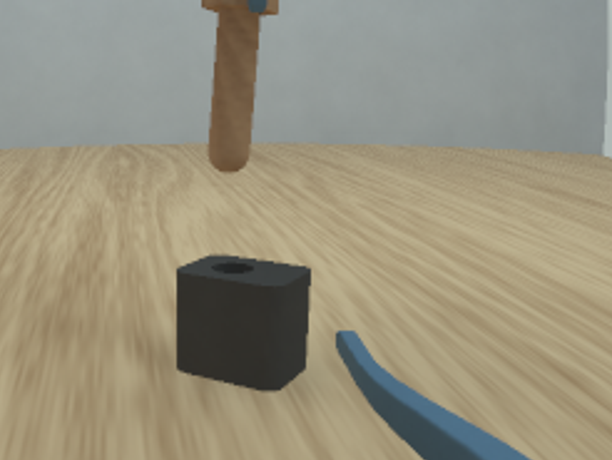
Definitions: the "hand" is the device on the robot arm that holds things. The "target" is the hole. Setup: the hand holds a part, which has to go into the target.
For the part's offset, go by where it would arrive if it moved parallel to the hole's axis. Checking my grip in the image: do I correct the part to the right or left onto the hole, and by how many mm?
Right, 2.0 mm

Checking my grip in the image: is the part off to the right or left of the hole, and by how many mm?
Left, 2.0 mm

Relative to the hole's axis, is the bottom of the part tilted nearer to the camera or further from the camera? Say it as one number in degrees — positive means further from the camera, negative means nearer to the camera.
-2

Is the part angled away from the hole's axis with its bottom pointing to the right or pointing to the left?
Left

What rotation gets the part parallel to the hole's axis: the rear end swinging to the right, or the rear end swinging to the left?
Left

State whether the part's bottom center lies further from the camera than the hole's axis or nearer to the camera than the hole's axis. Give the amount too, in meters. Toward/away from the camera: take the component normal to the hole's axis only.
Can't tell exactly from this view: probably between 0.0030 m nearer and 0.0100 m further. A closer look or another angle would help.

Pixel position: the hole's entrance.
(232, 267)

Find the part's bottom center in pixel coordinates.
(227, 172)

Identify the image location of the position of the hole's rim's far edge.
(232, 262)

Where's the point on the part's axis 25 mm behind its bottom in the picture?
(233, 91)

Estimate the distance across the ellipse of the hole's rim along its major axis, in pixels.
42

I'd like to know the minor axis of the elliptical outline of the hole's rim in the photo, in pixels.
11

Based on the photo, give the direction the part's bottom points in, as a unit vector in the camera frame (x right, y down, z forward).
[-0.07, 0.96, 0.26]

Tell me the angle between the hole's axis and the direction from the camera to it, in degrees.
75

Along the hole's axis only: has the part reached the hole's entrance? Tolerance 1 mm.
No

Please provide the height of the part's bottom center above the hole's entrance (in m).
0.0290

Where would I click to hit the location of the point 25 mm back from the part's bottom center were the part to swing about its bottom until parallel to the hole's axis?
(227, 91)

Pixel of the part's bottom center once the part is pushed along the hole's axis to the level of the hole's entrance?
(226, 263)
